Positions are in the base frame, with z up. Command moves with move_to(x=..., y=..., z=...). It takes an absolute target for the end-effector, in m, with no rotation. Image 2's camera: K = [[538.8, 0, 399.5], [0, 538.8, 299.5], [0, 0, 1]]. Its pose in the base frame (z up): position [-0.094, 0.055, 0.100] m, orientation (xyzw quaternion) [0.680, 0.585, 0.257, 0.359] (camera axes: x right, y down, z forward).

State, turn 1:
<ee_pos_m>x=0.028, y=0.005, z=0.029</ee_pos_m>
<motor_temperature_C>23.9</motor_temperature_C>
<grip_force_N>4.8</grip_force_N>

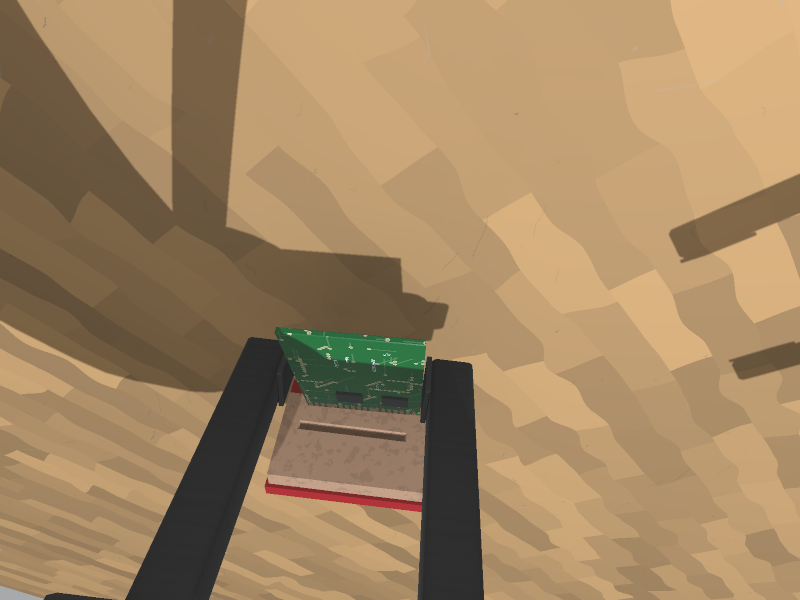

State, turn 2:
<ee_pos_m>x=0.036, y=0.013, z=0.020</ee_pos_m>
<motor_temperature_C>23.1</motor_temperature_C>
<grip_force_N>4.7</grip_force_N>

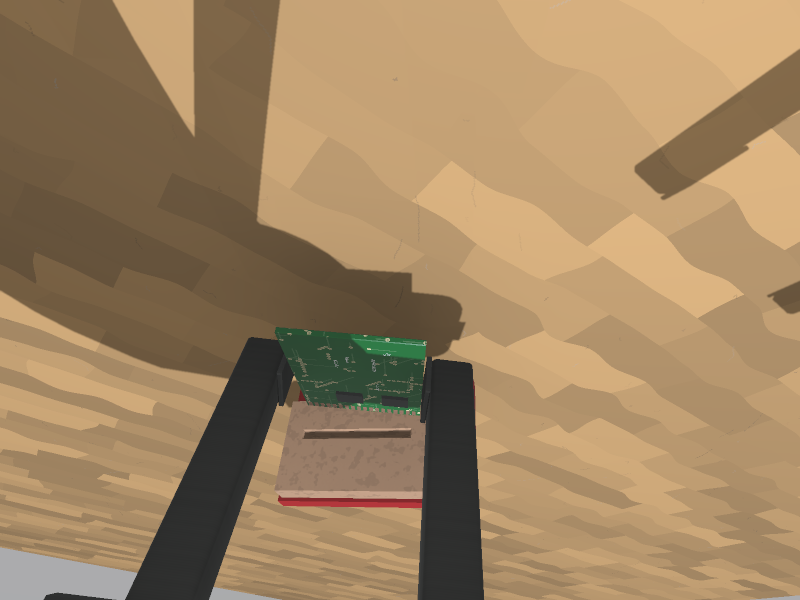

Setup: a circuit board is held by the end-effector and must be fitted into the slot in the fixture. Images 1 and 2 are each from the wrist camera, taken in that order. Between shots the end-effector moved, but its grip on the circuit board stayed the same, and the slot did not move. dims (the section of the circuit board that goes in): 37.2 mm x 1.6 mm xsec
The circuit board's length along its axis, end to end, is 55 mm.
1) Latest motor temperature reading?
23.1 C
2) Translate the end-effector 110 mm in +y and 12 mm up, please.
move_to(x=0.036, y=0.123, z=0.032)
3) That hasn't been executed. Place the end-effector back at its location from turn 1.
move_to(x=0.028, y=0.005, z=0.029)
